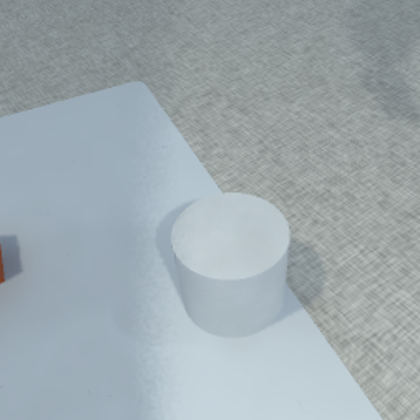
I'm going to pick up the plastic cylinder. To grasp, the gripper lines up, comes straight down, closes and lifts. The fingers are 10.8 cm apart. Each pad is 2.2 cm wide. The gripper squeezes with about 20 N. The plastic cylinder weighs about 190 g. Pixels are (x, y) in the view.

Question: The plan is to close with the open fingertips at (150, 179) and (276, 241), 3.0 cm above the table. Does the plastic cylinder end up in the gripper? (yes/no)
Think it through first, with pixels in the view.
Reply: Way in: a finger hits the plastic cylinder at (275, 223).
Answer: no
